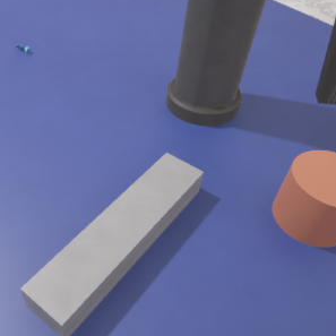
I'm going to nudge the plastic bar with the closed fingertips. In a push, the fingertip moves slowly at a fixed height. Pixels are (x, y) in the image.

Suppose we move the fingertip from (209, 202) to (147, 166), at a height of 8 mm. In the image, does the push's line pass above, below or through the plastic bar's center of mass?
Above it

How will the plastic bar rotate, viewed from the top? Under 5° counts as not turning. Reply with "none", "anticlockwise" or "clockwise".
anticlockwise
